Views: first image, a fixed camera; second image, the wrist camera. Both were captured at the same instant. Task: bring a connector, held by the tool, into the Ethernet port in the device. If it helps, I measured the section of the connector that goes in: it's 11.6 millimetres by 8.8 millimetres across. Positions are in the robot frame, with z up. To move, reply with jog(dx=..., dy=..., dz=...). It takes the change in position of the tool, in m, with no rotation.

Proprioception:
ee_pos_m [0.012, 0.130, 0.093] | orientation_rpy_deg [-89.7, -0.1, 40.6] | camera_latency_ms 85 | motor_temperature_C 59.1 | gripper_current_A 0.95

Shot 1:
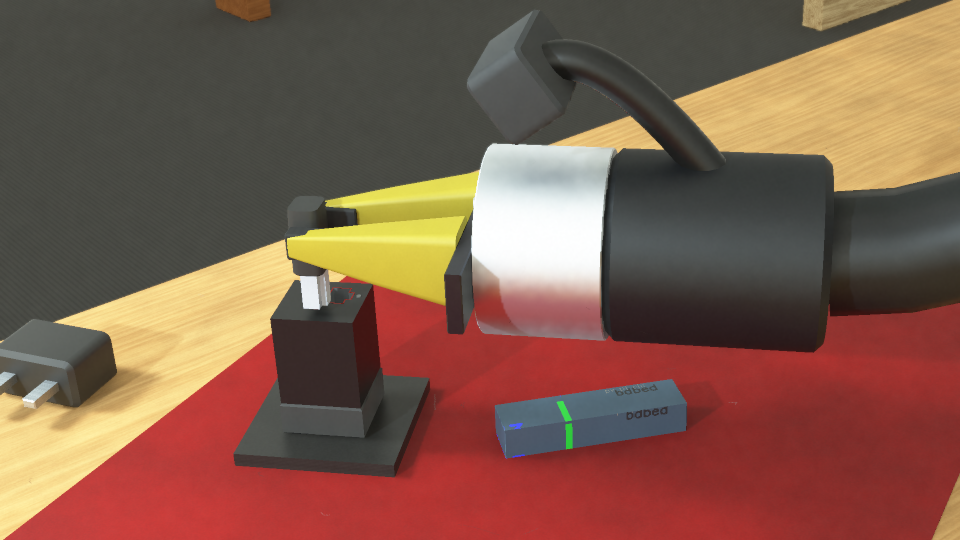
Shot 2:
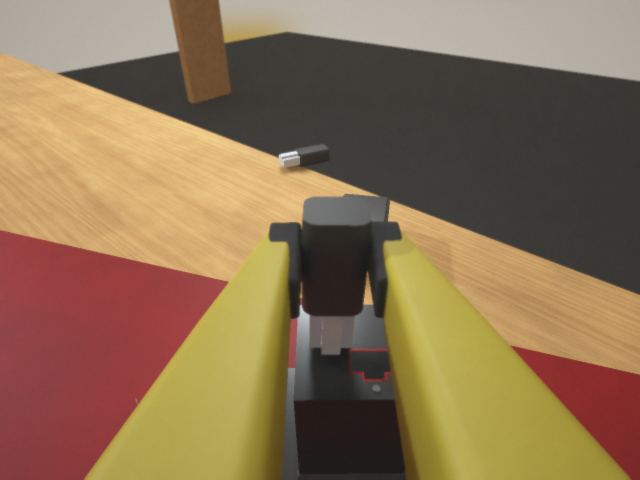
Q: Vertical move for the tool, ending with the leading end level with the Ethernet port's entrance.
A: jog(dx=0.000, dy=0.000, dz=-0.003)
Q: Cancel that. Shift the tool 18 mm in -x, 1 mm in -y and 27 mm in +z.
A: jog(dx=-0.018, dy=-0.001, dz=0.027)
